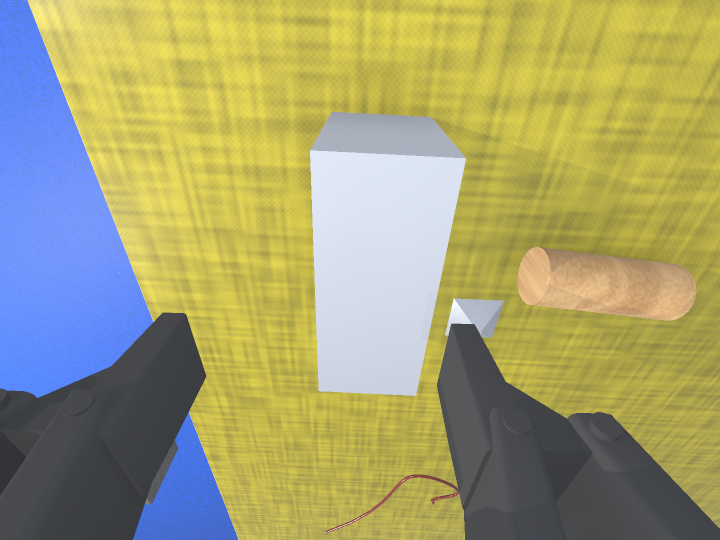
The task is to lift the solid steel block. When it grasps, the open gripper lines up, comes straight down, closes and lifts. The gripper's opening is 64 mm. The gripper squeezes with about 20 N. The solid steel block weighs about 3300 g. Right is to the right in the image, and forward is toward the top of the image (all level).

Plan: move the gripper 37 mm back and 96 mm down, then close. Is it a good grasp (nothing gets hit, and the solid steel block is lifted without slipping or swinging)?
No

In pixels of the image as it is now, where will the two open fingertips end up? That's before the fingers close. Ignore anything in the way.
(288, 267) and (403, 271)
